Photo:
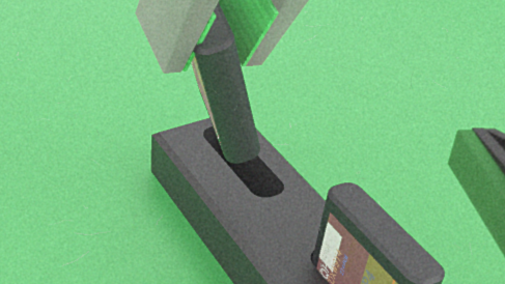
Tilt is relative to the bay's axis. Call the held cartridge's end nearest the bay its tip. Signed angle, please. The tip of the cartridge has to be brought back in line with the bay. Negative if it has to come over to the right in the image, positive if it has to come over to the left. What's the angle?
15°
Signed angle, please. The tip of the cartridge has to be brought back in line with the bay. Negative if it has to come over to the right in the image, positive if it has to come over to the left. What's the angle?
15°
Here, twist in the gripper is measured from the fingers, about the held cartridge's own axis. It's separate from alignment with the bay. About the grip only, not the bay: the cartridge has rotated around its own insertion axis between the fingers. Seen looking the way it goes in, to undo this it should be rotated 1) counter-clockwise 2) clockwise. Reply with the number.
1
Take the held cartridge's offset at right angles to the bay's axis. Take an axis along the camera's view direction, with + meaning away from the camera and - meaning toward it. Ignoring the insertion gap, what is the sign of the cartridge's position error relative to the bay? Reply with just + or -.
-
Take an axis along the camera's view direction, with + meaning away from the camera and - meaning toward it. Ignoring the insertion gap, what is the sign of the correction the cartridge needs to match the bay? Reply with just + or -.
+
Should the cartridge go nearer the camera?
No
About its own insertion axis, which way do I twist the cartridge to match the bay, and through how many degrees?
Counterclockwise, through 15 degrees.
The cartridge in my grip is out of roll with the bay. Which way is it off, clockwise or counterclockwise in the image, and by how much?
Clockwise, by 15°.
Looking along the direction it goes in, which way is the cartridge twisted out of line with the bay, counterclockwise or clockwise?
It's twisted 15° clockwise out of line.
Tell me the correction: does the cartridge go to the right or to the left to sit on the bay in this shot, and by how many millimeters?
To the right, 5.6 millimeters
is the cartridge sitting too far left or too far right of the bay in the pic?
too far left
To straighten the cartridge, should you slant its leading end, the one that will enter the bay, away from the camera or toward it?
toward
